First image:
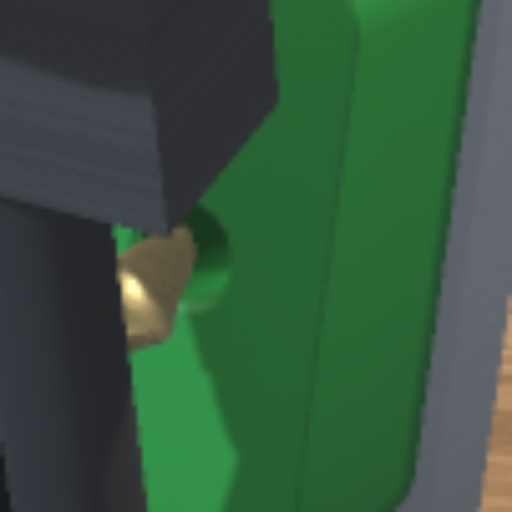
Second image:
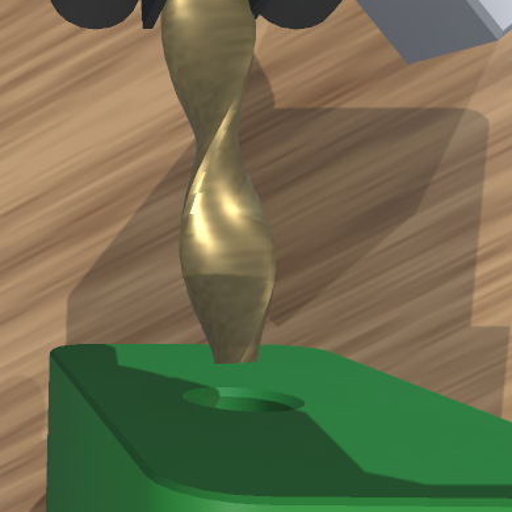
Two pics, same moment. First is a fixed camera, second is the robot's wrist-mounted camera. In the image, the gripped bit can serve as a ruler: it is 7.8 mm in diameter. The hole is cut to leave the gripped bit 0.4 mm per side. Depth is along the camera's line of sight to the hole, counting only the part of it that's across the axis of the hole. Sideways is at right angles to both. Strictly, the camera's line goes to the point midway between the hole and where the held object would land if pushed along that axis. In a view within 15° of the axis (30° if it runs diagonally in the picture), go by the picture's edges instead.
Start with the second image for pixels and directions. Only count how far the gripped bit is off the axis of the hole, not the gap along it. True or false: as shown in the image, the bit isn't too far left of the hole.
False
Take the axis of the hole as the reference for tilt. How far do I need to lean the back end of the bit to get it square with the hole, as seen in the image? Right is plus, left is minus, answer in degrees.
8°
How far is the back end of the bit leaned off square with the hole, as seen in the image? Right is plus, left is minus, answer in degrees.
-8°
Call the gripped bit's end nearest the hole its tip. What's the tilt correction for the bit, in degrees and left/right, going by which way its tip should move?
8° left
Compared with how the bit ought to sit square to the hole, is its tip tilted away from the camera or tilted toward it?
Toward it
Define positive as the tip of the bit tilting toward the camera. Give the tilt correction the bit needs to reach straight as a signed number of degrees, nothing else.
-8
